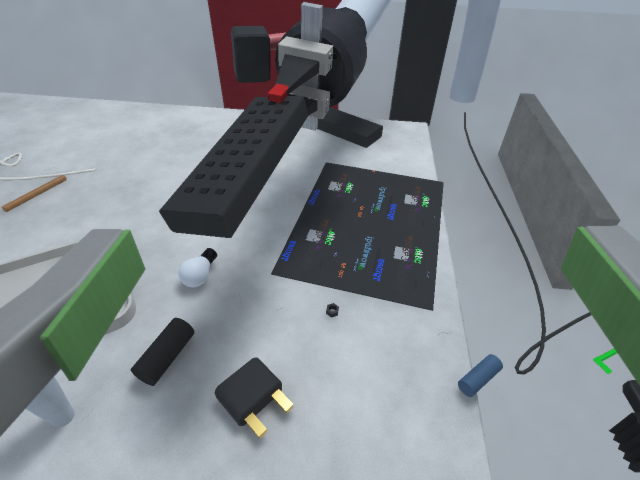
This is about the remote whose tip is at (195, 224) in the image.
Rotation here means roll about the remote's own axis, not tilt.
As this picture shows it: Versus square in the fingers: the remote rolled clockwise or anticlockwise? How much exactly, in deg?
anticlockwise, 14.1 degrees

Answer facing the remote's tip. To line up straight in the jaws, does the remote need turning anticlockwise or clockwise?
clockwise

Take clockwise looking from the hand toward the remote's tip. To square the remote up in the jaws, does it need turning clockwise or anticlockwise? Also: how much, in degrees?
anticlockwise, 14.1 degrees

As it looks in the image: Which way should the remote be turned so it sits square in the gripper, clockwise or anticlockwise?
clockwise
